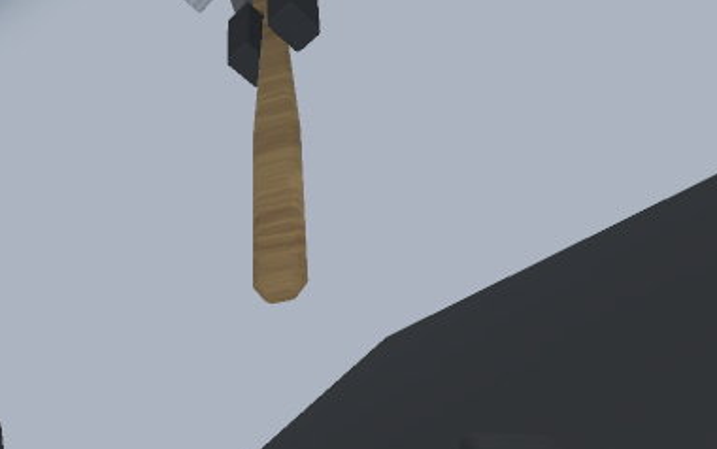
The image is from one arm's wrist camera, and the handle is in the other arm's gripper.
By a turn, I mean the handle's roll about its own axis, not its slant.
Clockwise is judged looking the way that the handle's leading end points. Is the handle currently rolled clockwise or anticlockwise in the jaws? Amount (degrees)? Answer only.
27 degrees anticlockwise

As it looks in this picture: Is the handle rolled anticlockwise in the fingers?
No

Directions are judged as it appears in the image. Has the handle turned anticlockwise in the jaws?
No

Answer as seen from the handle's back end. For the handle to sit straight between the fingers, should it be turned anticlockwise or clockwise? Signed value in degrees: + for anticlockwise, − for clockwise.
-27
